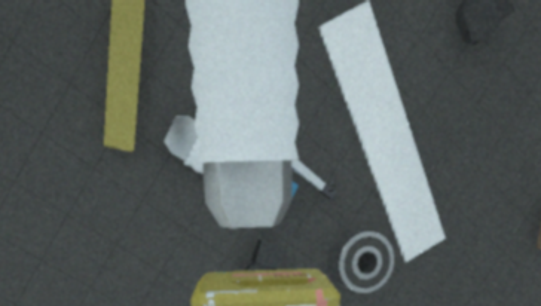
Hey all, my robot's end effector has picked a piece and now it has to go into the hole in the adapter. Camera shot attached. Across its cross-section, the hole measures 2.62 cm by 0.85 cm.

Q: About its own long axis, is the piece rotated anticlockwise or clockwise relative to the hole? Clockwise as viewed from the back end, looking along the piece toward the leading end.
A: Anticlockwise
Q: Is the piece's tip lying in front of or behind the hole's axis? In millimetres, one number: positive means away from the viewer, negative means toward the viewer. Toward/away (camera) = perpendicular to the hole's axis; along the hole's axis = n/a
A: +2.3
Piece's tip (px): (250, 226)
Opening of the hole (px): (274, 282)
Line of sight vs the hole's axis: 77°
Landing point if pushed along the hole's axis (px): (252, 281)
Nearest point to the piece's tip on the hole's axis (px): (273, 226)
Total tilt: 0°
